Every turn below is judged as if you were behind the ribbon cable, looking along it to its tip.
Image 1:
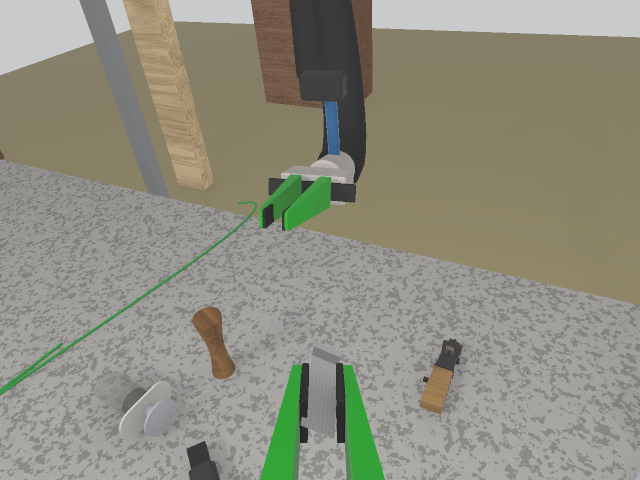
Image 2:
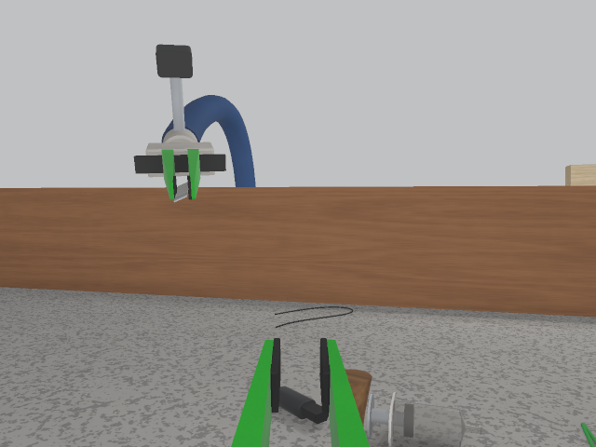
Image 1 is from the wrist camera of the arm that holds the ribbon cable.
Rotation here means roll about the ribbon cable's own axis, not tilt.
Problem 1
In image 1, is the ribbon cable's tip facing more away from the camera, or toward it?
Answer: Away
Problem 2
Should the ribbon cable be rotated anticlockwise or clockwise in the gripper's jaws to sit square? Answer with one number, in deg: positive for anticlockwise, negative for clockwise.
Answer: 23
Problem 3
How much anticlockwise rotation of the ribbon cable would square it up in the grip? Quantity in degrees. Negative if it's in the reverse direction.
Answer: 23
